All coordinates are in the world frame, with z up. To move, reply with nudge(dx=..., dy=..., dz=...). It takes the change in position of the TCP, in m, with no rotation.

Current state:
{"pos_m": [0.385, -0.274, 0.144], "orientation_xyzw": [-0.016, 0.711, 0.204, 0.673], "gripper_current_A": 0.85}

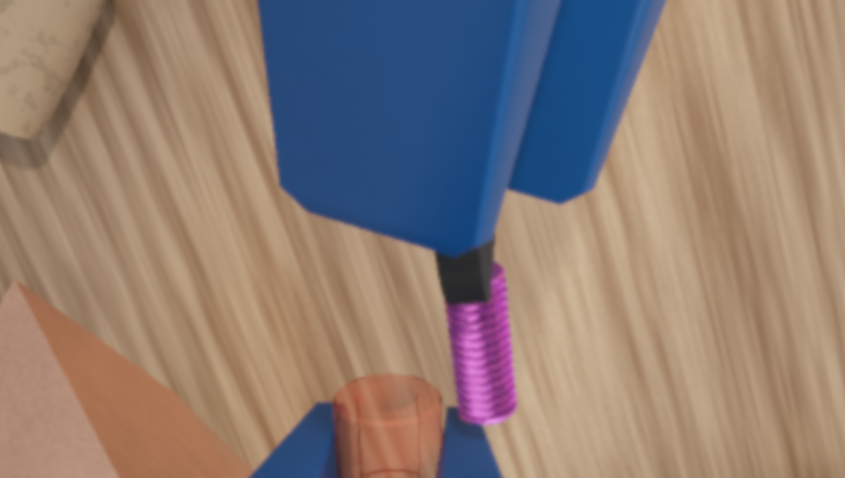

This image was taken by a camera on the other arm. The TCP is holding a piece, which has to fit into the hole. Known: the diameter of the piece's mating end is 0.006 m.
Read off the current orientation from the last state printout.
[-0.016, 0.711, 0.204, 0.673]
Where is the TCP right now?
[0.385, -0.274, 0.144]
